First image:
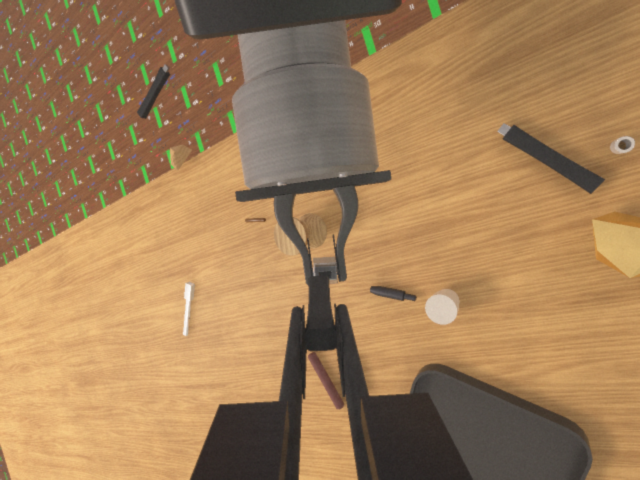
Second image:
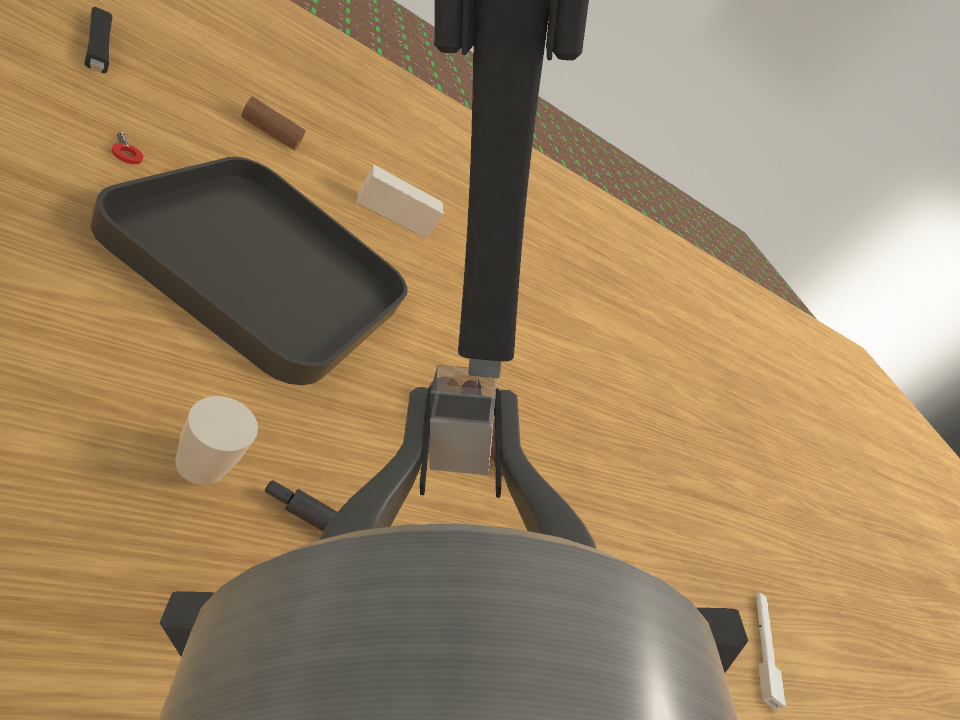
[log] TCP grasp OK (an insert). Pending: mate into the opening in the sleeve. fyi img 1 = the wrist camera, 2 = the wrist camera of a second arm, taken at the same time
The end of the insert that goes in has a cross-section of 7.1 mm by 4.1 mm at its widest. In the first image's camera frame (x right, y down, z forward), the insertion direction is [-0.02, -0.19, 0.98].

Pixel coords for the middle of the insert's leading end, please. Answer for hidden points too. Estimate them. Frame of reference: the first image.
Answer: [318, 280]
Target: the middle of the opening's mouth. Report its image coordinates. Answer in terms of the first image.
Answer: [325, 275]
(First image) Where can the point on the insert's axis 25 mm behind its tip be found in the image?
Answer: [319, 294]
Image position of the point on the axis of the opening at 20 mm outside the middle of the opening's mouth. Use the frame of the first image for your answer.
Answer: [326, 286]
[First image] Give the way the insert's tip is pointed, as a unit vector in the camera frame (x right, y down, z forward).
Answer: [-0.01, -0.19, 0.98]
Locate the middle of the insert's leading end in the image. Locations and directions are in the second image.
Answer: [484, 372]
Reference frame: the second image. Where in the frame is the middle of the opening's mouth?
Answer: [465, 380]
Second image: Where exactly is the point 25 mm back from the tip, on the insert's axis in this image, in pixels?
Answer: [492, 270]
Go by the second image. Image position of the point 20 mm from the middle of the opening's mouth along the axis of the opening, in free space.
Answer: [468, 300]
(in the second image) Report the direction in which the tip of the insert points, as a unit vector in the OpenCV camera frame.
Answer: [-0.05, 0.83, 0.56]
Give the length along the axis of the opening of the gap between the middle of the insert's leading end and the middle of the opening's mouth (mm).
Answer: 1
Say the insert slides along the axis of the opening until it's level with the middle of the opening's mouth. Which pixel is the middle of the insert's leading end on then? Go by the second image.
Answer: [484, 376]
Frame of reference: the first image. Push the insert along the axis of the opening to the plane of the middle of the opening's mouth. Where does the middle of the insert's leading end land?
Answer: [318, 279]
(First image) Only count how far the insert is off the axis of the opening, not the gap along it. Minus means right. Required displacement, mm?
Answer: -4 mm
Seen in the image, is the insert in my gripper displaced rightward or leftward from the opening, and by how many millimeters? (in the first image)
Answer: Leftward, 4 mm
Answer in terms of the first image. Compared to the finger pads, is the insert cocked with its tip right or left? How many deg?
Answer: 0°
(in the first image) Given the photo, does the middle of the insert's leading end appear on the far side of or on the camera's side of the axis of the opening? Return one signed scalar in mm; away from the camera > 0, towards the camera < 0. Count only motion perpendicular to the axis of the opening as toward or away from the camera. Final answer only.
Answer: 2
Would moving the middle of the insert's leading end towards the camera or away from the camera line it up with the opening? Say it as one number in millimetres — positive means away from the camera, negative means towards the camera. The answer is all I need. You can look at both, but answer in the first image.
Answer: -2
